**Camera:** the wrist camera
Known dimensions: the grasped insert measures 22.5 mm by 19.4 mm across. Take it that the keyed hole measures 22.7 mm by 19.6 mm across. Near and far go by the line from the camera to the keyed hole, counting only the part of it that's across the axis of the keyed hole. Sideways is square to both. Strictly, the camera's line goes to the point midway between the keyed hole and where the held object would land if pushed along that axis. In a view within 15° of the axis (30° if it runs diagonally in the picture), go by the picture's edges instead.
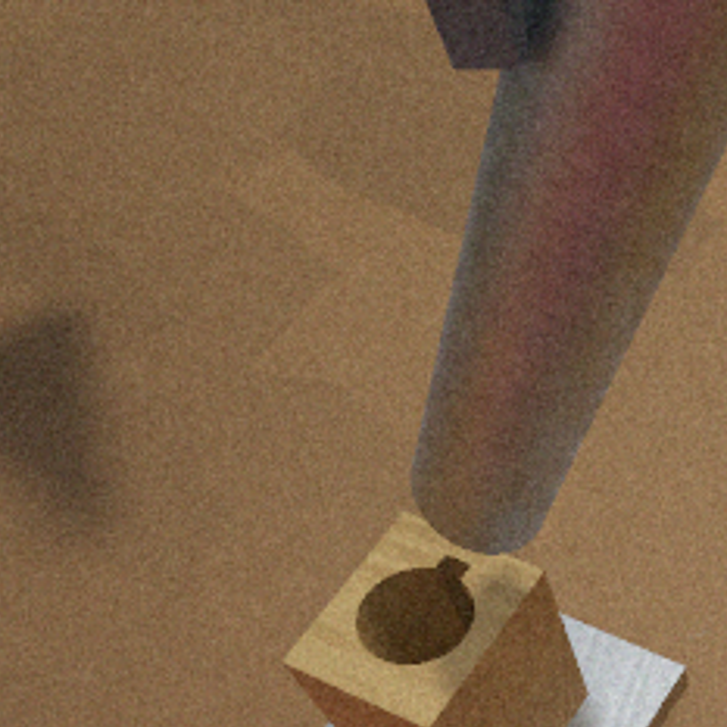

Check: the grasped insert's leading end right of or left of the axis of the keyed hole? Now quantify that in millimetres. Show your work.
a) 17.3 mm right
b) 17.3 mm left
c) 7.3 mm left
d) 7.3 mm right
Tip at (479, 491), keyed hole at (415, 615)
Gap along the axis ≈ 21.3 mm
Pushed straight in, it lands at (518, 587)
Its miss has a component of 105.3 px right
Scale that way ≈ 6.09 px/mm
Offset = 105.3 / 6.09 = 17.3 mm
Answer: a

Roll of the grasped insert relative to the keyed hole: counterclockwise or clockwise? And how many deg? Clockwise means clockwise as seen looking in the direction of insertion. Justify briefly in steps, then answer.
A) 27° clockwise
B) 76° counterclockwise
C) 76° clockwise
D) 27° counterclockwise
Across its tip, its midline runs from (411, 471) to (544, 510)
Matched to the keyed hole, that would run from (421, 446) to (535, 535)
So it's rolled about 27° counterclockwise
Answer: D

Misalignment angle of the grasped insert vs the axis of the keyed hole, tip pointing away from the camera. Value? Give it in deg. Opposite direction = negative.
25

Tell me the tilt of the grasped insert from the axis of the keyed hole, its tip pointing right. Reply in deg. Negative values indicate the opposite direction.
-18

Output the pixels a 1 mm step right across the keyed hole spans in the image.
6.2

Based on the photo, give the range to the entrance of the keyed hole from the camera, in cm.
19.3 cm

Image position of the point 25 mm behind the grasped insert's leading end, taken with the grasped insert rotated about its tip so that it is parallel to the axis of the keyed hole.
(419, 342)

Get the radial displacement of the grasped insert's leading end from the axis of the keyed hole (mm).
17.5
